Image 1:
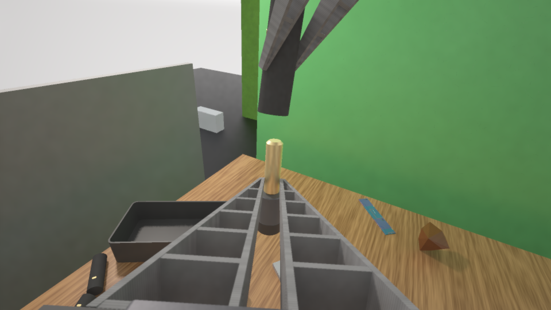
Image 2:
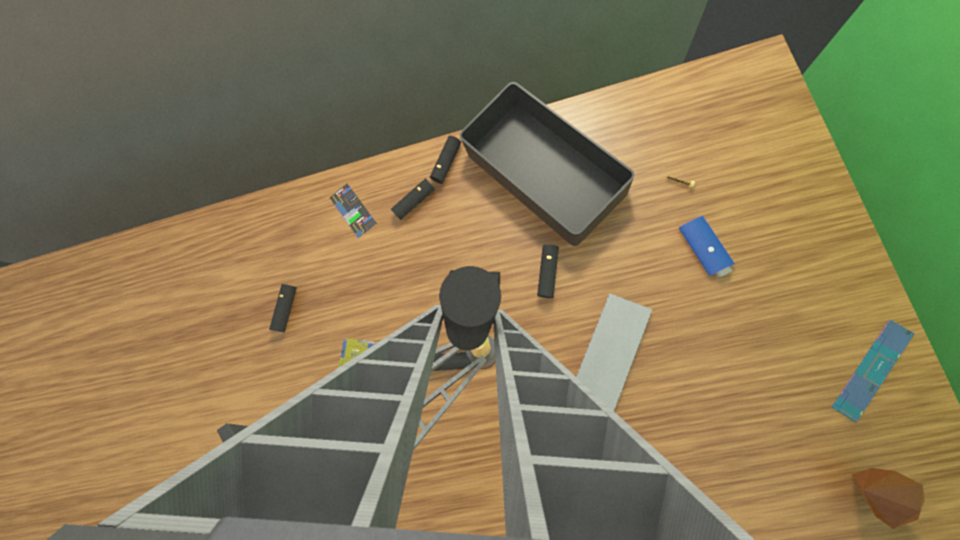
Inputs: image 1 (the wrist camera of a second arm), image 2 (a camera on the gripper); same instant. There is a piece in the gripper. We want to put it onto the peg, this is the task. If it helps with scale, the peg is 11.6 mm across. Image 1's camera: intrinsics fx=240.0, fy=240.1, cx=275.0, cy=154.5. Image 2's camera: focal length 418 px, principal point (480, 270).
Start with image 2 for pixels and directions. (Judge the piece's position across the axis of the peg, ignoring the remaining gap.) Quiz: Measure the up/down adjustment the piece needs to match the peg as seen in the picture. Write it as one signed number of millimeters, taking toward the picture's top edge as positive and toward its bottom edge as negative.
-1 mm

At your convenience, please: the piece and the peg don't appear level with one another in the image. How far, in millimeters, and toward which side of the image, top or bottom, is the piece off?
Toward the top, 1 mm

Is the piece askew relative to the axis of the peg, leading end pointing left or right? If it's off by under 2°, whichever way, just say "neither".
left

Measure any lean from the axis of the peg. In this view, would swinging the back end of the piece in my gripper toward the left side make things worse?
No
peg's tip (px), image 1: (274, 140)
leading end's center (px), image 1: (272, 113)
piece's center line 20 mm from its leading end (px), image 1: (277, 81)
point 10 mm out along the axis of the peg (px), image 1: (275, 126)
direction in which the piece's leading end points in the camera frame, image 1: [-0.14, 0.95, 0.28]
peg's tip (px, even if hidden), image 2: (476, 337)
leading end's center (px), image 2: (467, 328)
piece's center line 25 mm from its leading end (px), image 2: (468, 318)
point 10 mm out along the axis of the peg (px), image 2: (474, 334)
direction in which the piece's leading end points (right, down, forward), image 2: [-0.04, 0.30, 0.95]
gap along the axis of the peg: 19 mm
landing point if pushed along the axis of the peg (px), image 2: (470, 335)
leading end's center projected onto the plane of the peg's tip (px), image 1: (271, 140)

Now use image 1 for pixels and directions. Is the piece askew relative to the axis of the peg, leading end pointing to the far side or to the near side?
near side

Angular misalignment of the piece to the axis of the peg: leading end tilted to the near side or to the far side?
near side
